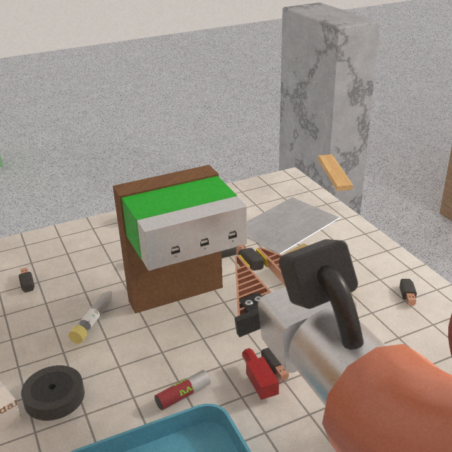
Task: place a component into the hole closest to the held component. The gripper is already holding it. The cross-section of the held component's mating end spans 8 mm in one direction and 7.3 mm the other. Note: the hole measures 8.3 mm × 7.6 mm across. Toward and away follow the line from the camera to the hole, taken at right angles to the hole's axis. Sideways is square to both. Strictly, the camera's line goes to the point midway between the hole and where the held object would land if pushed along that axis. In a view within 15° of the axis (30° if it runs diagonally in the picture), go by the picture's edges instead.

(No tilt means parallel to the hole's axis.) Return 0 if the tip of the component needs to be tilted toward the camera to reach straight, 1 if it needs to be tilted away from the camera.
0

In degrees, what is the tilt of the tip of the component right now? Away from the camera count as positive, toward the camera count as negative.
+8°

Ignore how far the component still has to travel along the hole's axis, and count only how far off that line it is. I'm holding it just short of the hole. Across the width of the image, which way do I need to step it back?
To the right.

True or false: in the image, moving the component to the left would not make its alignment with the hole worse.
False
